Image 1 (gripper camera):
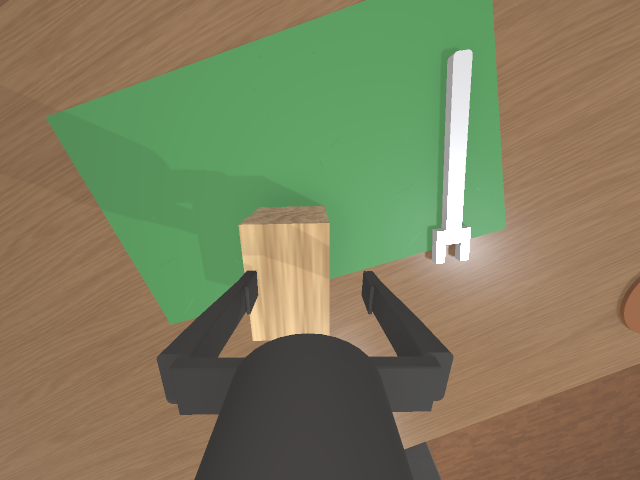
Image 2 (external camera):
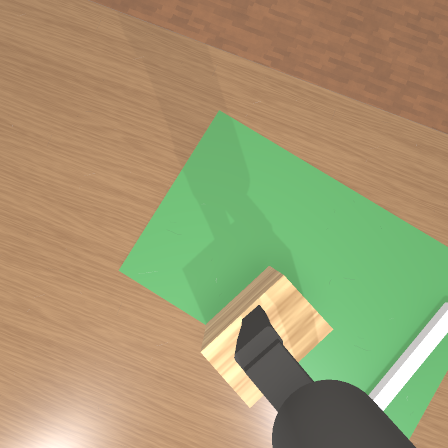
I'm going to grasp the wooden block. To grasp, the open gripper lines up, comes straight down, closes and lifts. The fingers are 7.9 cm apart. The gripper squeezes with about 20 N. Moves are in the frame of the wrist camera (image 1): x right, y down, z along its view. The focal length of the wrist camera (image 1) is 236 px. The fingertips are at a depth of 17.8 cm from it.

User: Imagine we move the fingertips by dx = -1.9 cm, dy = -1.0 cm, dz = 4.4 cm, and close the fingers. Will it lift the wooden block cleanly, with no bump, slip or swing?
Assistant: Yes.
